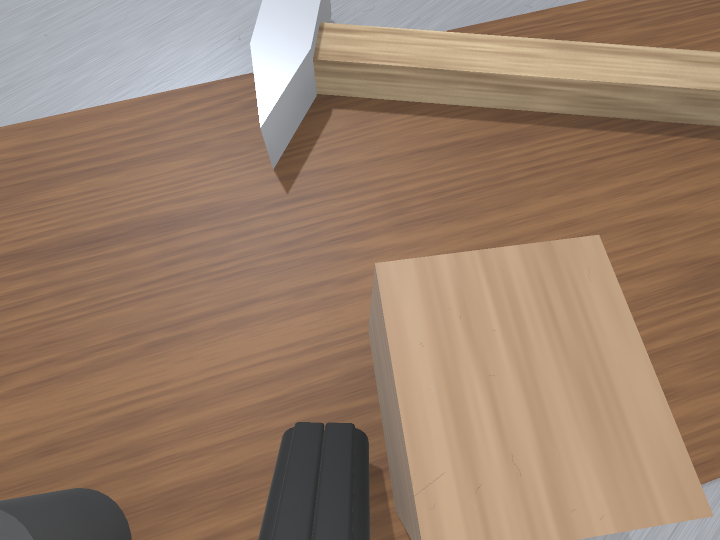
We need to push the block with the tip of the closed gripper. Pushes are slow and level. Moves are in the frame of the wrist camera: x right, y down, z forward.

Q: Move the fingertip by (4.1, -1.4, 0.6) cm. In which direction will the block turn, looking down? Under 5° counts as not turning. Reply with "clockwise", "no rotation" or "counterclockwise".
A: no rotation

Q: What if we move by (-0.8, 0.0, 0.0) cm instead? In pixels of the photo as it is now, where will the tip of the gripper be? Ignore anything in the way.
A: (301, 452)

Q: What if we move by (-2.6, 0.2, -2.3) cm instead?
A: (220, 497)
